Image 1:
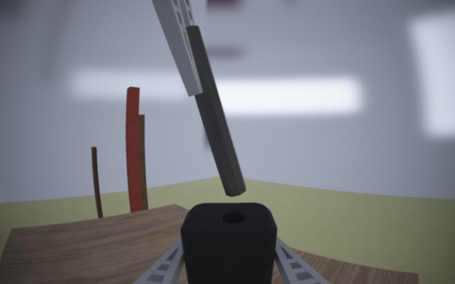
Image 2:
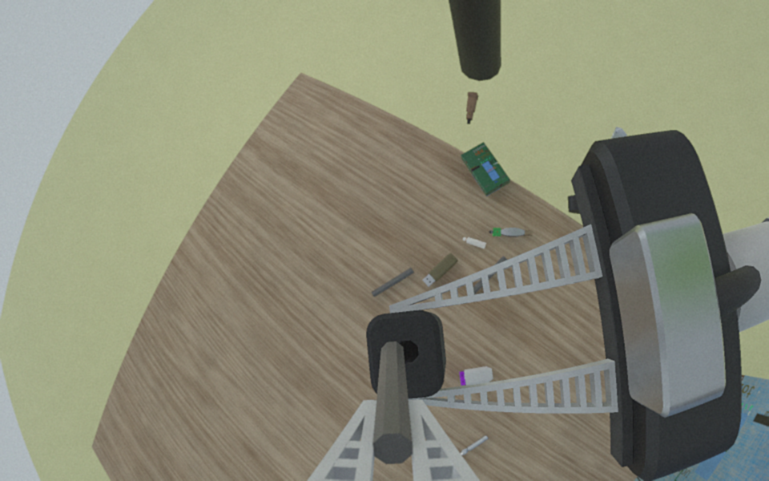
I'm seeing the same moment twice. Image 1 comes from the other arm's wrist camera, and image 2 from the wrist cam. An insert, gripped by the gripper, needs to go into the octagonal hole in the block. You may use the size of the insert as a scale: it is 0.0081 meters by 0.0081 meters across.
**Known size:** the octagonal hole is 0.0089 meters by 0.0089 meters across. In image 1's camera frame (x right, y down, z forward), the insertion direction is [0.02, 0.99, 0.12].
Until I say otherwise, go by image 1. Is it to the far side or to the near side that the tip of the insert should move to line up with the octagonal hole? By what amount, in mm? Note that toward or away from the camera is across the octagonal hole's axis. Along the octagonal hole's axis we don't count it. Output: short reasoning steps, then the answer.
Tip at [236, 191], octagonal hole at [233, 217]
Gap along the axis ≈ 9.5 mm
Pushed straight in, it lands at [236, 212]
Its miss has a component of 4.7 px to the far side
Scale that way ≈ 1.11 px/mm
Offset = 4.7 / 1.11 = 4.2 mm
Answer: near side, 4.2 mm
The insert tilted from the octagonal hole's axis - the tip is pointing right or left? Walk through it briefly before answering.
Tip at [236, 191]
50 mm back along its center line: [197, 63]
If it were straight, that would be at [234, 61]
The difference has a component of 35.2 px left
At about 2.76 px/mm, that's 35.2 / 2.76 = 12.8 mm
Its rear end leans asin(12.8 / 50) = 15° that way, so its tip points right
Answer: right
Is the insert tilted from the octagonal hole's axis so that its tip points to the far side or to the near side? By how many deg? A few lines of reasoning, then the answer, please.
If it were straight, the insert would be seen about 70° from end-on
It's seen about 62° from end-on
Its rear end leans 70 - 62 = 8° to the near side, so its tip points to the far side
Answer: far side, 8°
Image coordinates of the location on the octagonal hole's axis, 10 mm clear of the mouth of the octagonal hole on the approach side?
[233, 193]
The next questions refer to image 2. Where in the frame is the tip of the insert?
[392, 352]
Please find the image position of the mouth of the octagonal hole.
[407, 351]
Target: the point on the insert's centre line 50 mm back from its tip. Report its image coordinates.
[392, 419]
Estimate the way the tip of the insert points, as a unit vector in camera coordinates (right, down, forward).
[0.02, -0.02, 1.00]
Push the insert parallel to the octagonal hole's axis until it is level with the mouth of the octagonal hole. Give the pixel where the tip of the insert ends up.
[396, 349]
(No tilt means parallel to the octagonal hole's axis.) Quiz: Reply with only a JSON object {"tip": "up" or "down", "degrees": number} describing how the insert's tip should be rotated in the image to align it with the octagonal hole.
{"tip": "down", "degrees": 14}
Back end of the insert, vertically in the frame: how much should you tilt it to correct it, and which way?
14°, up
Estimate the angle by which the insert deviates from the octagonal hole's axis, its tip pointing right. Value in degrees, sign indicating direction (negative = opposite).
-9
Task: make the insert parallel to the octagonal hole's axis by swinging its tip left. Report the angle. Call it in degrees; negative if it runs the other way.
-9
